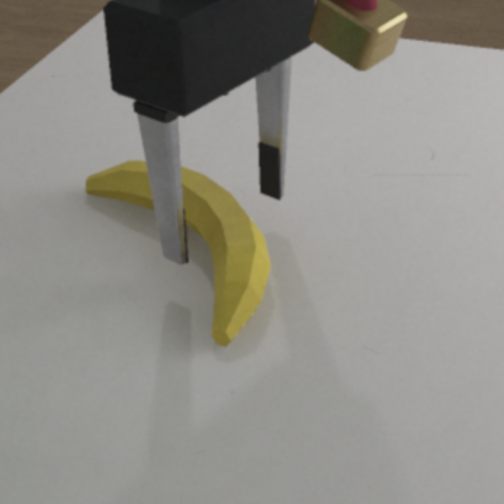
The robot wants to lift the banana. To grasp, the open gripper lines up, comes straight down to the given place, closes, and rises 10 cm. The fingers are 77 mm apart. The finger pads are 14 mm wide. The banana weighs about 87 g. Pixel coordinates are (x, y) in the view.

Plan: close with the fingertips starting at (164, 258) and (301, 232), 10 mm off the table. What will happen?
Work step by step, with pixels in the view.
Way in: clear.
The fingers overlap it by 17 mm from their tips.
Width at the pads: 31 mm
Once gripped, the pads press on it head-on.
Weight: about 87 g
Center of mass: (202, 224), 26 mm horizontally from the middle of where it's gripped
The pads can hold that.
Answer: It's held firmly, and lifts cleanly.
